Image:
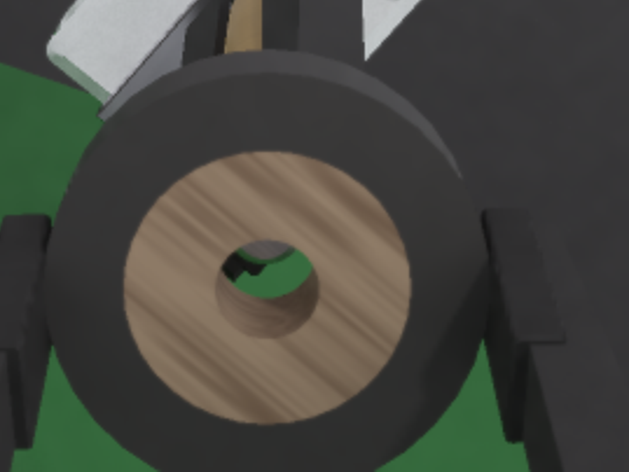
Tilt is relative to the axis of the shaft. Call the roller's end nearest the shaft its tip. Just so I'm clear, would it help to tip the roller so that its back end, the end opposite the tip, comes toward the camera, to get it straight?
No
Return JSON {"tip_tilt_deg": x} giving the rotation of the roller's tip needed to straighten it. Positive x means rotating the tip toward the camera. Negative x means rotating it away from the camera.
{"tip_tilt_deg": 2}
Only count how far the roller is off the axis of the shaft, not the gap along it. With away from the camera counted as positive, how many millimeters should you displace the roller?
-2 mm
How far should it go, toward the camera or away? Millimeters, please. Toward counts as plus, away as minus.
+2 mm
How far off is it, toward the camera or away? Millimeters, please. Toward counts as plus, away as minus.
-2 mm
